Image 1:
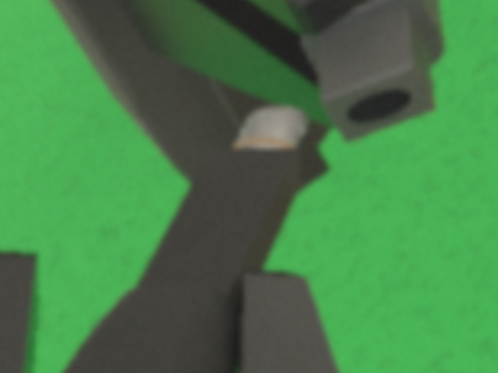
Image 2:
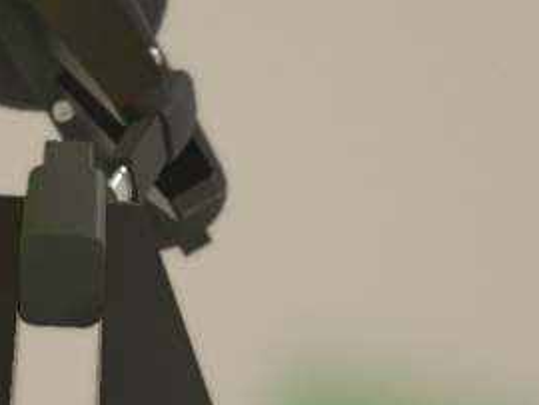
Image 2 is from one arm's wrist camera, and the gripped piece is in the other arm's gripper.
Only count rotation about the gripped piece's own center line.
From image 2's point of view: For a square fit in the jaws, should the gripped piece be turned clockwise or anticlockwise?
anticlockwise
